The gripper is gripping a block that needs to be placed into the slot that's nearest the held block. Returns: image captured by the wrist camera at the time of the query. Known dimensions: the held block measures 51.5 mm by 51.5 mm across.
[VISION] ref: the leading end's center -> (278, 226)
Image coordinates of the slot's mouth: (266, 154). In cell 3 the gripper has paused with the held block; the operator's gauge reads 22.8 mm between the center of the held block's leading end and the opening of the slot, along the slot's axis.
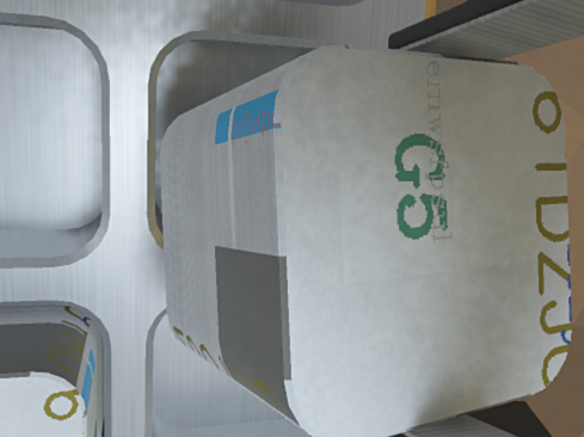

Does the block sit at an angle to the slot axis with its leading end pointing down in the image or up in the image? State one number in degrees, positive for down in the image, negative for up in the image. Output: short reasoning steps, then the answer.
Leading end at (278, 226)
50 mm back along its center line: (420, 235)
If it were straight, that would be at (348, 319)
The difference has a component of 70.1 px up in the image
At about 6.42 px/mm, that's 70.1 / 6.42 = 10.9 mm
Its back end leans asin(10.9 / 50) = 13° that way, so its leading end points down in the image
=> 13

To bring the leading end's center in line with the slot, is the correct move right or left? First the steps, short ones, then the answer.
Leading end at (278, 226), slot at (266, 154)
Gap along the axis ≈ 22.8 mm
Pushed straight in, it lands at (260, 202)
Its miss has a component of 7.0 px left
Scale that way ≈ 3.88 px/mm
Offset = 7.0 / 3.88 = 1.8 mm
=> Right

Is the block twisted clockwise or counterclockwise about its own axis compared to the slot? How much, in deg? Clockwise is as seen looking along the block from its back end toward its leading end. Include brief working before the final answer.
Across its leading end, its midline runs from (273, 113) to (283, 338)
Matched to the slot, that would run from (276, 113) to (280, 339)
So it's rolled about 1° counterclockwise
=> Counterclockwise, 1°

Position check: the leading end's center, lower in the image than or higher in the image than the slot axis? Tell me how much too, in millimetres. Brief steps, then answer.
Leading end at (278, 226), slot at (266, 154)
Gap along the axis ≈ 22.8 mm
Pushed straight in, it lands at (260, 202)
Its miss has a component of 47.7 px down in the image
Scale that way ≈ 3.84 px/mm
Offset = 47.7 / 3.84 = 12.4 mm
=> Lower, 12.4 mm

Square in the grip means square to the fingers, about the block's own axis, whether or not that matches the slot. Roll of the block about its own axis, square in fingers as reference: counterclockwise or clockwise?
Counterclockwise

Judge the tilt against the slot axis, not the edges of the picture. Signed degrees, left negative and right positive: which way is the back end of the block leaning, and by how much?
+14°

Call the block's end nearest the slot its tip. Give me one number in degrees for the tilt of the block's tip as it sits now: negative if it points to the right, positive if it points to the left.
+14°
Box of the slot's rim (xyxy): [154, 34, 376, 257]
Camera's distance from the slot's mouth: 15.3 cm
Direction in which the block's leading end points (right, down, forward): [-0.48, 0.01, 0.87]
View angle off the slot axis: 14°
